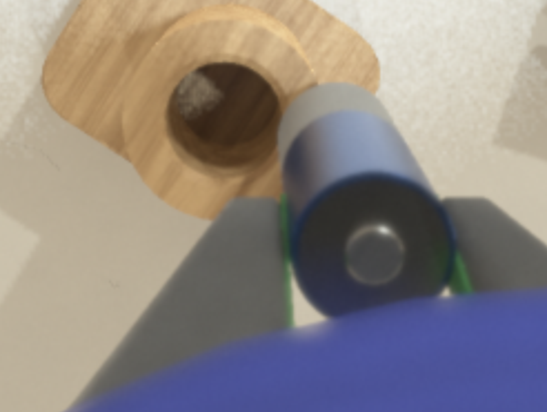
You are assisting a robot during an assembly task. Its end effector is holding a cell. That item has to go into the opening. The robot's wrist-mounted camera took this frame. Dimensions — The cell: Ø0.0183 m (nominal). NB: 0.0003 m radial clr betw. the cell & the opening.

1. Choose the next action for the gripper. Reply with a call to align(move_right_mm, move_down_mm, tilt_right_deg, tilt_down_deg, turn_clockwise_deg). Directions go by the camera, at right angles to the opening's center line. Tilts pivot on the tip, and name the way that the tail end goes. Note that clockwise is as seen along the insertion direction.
align(-17.7, -2.1, 0, -2, 0)
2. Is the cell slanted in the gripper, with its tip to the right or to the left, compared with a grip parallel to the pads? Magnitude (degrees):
0 degrees
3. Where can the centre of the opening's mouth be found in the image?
(223, 122)
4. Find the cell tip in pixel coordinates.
(335, 139)
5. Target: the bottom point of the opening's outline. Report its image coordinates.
(223, 180)
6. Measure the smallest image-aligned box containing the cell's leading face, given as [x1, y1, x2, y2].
[277, 81, 394, 196]
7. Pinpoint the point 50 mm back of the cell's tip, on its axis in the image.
(362, 219)
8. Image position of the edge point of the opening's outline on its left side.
(164, 122)
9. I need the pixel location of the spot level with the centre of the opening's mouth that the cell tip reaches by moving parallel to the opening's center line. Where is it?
(334, 135)
